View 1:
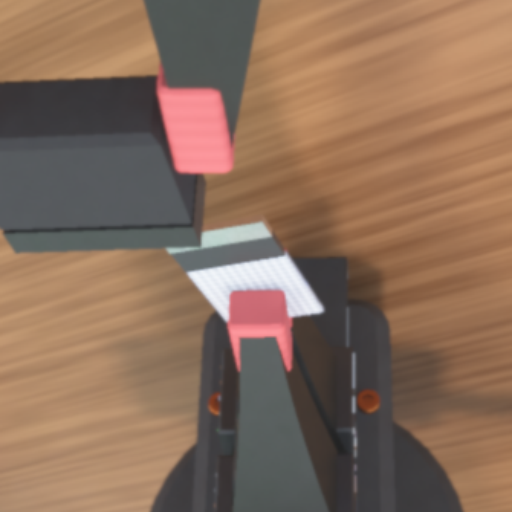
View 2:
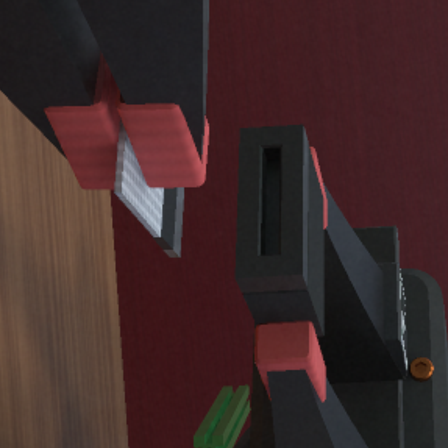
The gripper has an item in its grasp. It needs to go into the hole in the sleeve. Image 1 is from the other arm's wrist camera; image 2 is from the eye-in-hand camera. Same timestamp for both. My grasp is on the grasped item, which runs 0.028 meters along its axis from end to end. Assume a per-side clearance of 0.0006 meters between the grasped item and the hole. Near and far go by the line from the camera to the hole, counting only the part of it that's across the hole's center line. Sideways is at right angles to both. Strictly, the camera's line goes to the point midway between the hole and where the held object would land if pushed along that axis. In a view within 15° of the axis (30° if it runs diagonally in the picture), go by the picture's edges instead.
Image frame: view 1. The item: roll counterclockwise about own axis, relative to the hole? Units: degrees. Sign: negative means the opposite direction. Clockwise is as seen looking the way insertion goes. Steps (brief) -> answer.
Across its leading end, its midline runs from (159, 236) to (262, 218)
Matched to the hole, that would run from (159, 233) to (262, 220)
So it's rolled about 3° clockwise
Answer: -3

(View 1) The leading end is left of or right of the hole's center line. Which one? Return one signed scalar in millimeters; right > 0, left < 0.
10.8

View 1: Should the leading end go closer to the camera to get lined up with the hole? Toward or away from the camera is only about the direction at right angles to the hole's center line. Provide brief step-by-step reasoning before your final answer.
View 1: leading end at (210, 227), hole at (111, 217)
View 2: leading end at (179, 197), hole at (270, 199)
Let g be the gap along the axis, d the offset away from view 1's camera, and s the offset to the right in view 1
s ≈ 10.8 mm
In view 1 it looks 7.1 mm out along the axis: 0.53 g - 0.84 d + 0.05 s = 7.1
In view 2 it looks 3.8 mm out along the axis: 0.46 g + 0.61 d - 0.64 s = 3.8
Solving: g = 18.3 mm, d = 3.7 mm
Answer: yes

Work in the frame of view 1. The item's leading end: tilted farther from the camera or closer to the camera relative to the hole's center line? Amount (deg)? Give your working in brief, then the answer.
Leading end at (210, 227)
10 mm back along its center line: (235, 261)
If it were straight, that would be at (222, 260)
The difference has a component of 6.0 px closer to the camera
At about 6.27 px/mm, that's 6.0 / 6.27 = 1.0 mm
Its back end leans asin(1.0 / 10) = 6° that way, so its leading end points farther from the camera
Answer: 6° farther

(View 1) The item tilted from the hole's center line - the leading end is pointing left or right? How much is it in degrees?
9° left

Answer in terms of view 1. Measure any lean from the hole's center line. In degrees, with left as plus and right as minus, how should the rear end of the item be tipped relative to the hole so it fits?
+9°

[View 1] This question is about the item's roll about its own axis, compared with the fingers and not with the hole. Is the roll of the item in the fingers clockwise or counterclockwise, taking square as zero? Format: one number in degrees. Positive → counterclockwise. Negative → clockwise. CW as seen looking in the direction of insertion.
-1

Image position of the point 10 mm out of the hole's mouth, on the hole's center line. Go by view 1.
(130, 255)

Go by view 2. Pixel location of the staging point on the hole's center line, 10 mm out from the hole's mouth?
(258, 164)

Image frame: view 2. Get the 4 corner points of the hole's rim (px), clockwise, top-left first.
(262, 147), (279, 146), (278, 253), (260, 254)

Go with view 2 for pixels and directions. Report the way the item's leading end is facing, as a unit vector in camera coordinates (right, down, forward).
[0.04, 0.32, 0.95]

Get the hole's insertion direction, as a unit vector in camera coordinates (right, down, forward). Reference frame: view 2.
[0.07, 0.48, 0.87]

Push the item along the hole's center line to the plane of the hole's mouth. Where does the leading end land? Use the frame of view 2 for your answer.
(208, 258)

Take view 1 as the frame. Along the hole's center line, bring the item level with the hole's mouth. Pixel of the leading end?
(183, 157)
